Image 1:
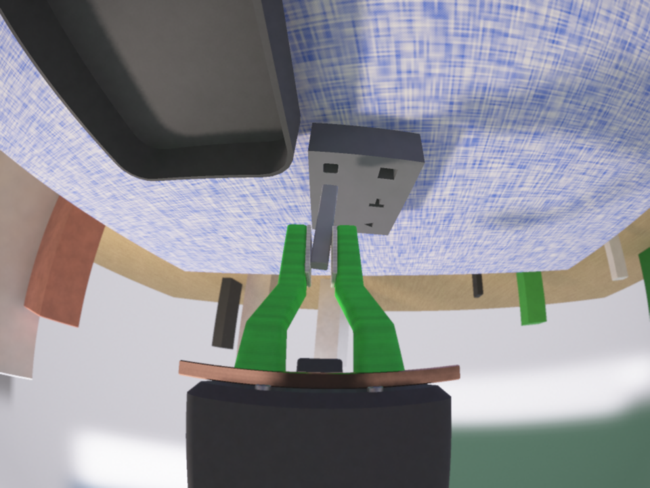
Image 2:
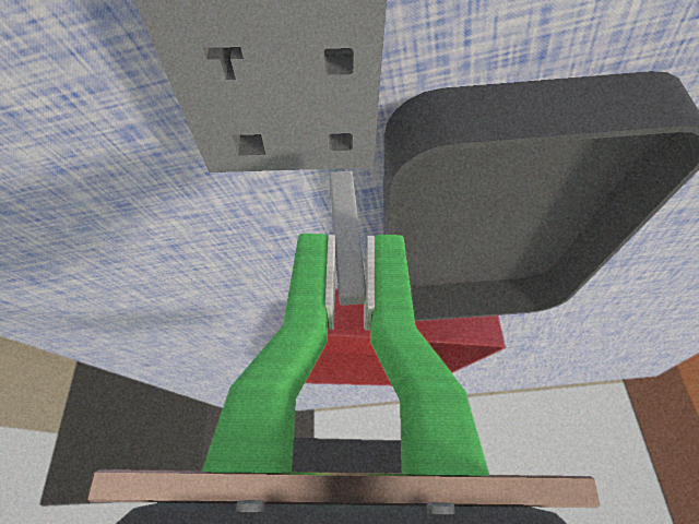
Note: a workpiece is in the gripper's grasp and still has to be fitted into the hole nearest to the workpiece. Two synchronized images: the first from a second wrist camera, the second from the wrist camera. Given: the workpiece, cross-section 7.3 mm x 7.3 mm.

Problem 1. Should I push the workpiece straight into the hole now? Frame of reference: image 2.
Not yet. Swing the workpiece's back end 3° to the left and 5° toward the viewer, pivoting on its leading end. Shift the workpiece 1 mm to the right and 1 mm toward the viewer. Then guide it straight in.
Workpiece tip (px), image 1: [330, 189]
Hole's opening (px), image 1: [330, 168]
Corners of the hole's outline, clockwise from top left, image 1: [323, 163], [338, 164], [337, 173], [323, 172]
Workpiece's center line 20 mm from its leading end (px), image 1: [324, 225]
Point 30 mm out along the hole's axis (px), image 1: [326, 221]
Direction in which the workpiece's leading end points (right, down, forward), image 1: [0.12, -0.88, 0.47]
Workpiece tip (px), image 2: [340, 177]
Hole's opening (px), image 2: [340, 142]
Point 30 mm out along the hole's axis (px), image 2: [344, 221]
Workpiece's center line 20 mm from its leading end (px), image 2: [346, 236]
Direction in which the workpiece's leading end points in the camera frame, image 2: [-0.10, -0.91, 0.39]
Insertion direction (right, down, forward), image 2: [-0.05, -0.88, 0.47]
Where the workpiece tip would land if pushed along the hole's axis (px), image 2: [338, 145]
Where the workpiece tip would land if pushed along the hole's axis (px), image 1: [332, 167]
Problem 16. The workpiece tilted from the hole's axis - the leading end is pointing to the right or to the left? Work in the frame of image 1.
Right
